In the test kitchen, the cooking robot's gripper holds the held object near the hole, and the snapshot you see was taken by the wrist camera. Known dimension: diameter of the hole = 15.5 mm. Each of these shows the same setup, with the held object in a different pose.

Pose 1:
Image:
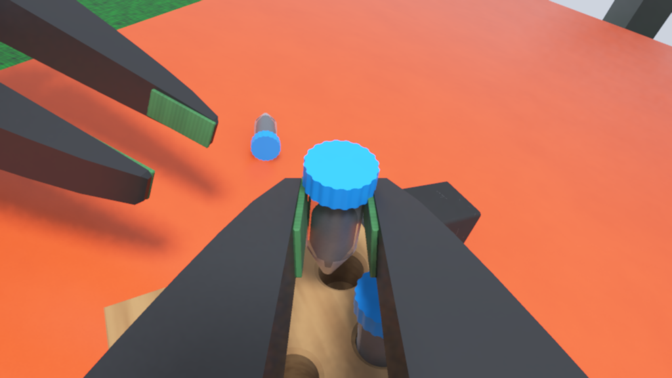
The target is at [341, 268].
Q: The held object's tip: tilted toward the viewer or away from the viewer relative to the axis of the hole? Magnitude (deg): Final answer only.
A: 0 degrees

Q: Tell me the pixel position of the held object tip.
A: [327, 269]

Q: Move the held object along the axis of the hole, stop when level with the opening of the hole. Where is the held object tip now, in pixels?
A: [327, 292]

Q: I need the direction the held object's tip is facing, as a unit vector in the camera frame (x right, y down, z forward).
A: [-0.09, 0.72, 0.69]

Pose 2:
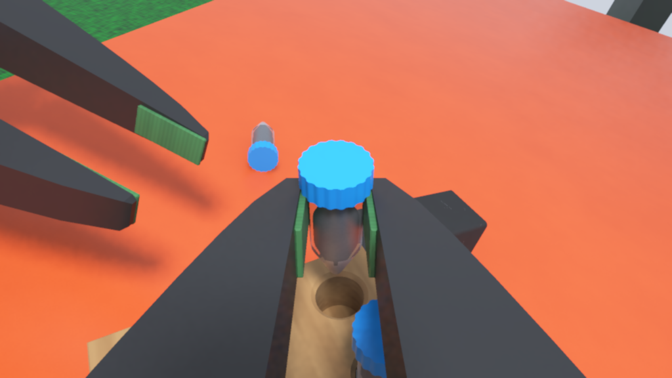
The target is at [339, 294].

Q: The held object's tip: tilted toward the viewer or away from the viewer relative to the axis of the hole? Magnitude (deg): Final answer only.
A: 0 degrees

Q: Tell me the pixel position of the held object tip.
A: [336, 269]

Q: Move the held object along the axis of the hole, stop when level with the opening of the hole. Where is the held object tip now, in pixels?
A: [336, 288]

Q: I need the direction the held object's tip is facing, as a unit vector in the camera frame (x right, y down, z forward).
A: [0.00, 0.72, 0.69]

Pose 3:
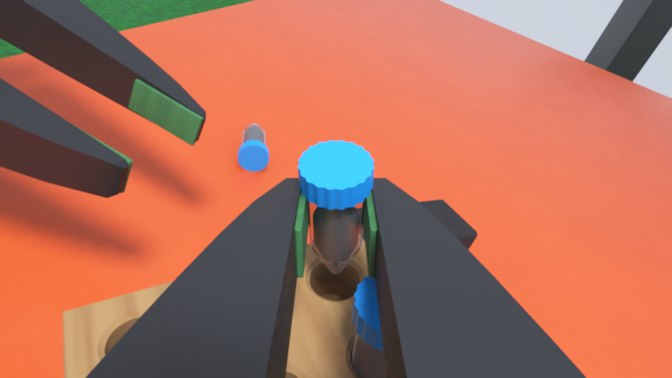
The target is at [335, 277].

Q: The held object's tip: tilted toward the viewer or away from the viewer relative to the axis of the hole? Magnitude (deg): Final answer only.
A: Away, 4 degrees

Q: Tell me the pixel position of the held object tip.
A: [336, 269]

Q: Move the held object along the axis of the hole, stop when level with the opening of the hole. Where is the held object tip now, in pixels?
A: [335, 272]

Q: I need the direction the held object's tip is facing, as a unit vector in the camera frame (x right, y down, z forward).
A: [0.00, 0.72, 0.69]

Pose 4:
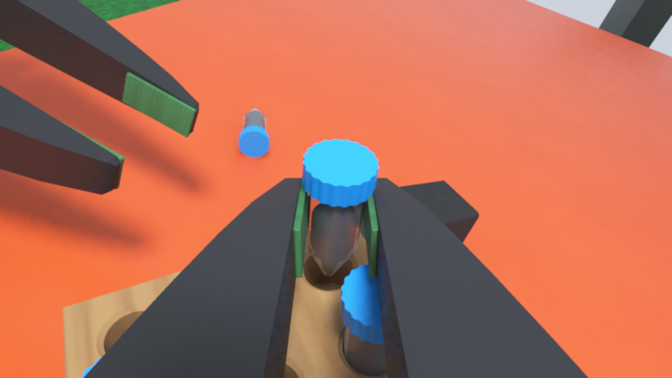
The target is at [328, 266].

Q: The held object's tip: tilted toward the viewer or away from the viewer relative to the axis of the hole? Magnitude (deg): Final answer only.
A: Toward, 1 degree

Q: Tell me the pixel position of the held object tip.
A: [328, 271]

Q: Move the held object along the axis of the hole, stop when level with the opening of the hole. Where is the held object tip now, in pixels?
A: [328, 272]

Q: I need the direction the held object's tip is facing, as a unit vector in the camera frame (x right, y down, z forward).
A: [-0.08, 0.75, 0.66]

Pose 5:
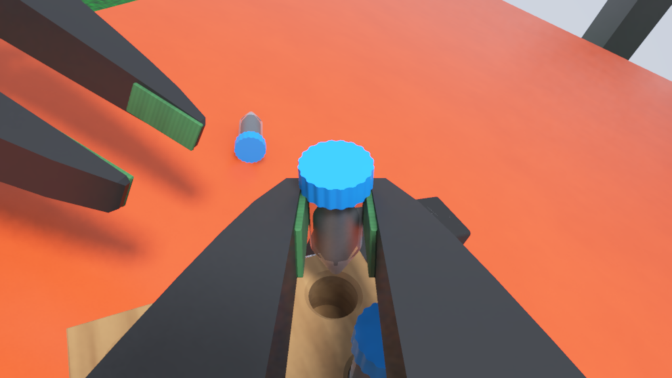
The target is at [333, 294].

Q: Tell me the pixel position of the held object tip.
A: [336, 269]

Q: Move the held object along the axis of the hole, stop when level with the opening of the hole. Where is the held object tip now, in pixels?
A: [333, 284]

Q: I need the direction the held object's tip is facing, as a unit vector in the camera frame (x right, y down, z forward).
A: [0.00, 0.72, 0.69]

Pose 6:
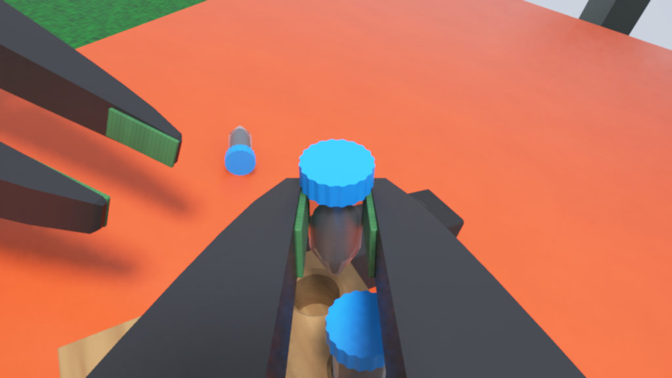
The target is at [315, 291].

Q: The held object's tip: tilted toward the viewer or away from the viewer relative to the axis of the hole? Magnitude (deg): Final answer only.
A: Toward, 1 degree

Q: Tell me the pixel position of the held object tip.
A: [334, 271]

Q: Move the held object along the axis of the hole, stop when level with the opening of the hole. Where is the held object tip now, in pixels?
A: [334, 290]

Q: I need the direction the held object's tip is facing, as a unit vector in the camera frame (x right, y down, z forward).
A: [-0.02, 0.75, 0.67]
